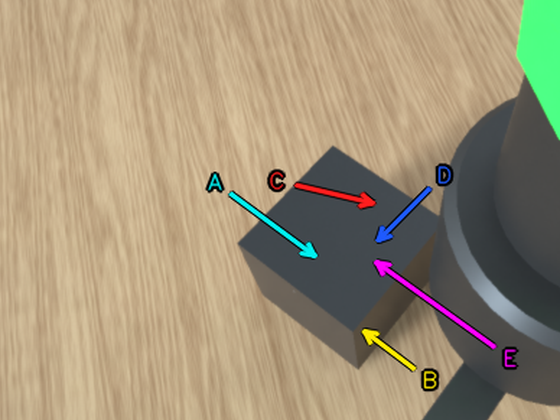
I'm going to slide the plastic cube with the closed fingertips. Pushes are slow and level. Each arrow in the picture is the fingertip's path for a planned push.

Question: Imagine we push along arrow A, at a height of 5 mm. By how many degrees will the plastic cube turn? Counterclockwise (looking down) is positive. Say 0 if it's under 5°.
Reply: 0
